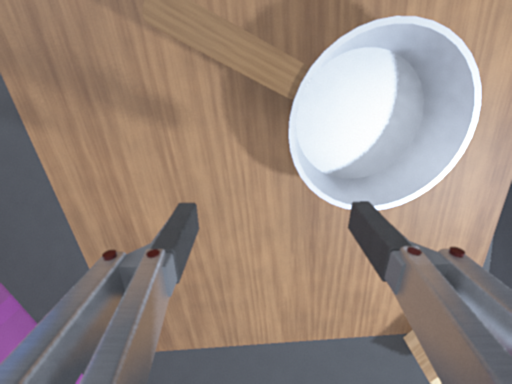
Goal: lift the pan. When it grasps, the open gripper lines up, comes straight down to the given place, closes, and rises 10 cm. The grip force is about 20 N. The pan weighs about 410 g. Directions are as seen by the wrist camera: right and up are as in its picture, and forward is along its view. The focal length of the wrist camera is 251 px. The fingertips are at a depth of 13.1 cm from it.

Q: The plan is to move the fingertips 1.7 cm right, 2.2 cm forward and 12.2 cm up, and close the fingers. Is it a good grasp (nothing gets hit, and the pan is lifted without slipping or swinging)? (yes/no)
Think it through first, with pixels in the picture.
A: Open fingertips: [234, 14] and [363, 13]
Their height above the table: 3.2 cm
Way in: a finger hits the pan at [371, 24].
Answer: no

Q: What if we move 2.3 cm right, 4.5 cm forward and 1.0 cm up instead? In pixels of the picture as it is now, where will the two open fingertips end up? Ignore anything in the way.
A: [246, 195] and [358, 194]

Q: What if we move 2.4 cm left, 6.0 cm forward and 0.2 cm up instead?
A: [184, 205] and [288, 204]

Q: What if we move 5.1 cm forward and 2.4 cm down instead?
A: [214, 242] and [323, 241]

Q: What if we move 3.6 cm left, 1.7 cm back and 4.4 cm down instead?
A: [109, 316] and [283, 314]

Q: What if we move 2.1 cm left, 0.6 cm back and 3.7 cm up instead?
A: [152, 143] and [310, 142]

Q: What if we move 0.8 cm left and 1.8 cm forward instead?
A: [191, 213] and [324, 212]

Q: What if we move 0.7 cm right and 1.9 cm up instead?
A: [211, 179] and [363, 178]
